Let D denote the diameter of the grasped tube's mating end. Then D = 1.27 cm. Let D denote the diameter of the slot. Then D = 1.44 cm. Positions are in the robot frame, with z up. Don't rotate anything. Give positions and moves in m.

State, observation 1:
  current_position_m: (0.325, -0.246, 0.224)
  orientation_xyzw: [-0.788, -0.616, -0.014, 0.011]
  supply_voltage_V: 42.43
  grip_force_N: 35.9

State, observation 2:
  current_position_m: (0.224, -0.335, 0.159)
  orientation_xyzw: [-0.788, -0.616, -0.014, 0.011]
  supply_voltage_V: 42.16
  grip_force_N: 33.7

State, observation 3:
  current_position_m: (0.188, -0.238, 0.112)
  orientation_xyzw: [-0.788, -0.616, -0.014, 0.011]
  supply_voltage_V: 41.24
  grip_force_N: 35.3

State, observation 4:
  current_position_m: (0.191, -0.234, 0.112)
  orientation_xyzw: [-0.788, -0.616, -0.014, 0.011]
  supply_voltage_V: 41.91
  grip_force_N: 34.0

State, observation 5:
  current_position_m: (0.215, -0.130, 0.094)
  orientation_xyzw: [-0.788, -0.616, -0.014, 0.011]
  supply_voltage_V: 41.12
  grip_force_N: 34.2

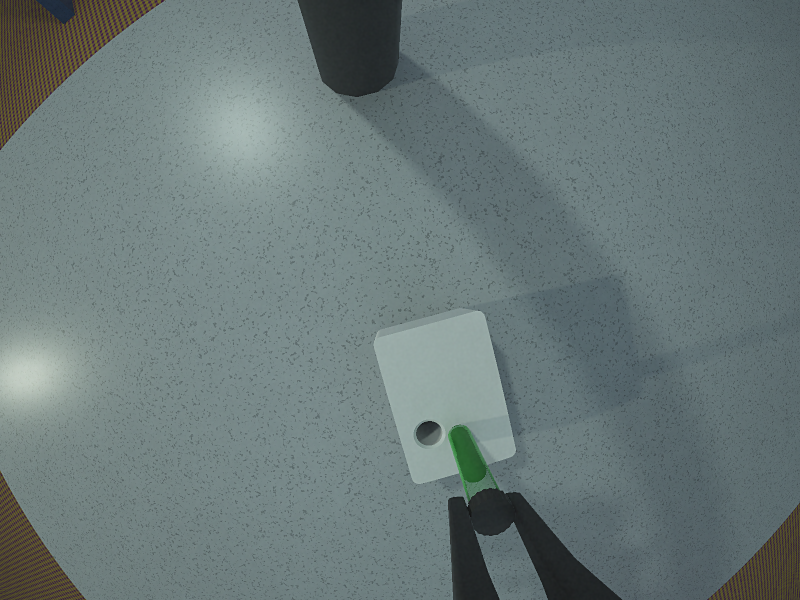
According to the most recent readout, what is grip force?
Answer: 34.2 N
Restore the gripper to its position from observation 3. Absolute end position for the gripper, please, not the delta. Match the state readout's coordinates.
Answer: (0.188, -0.238, 0.112)
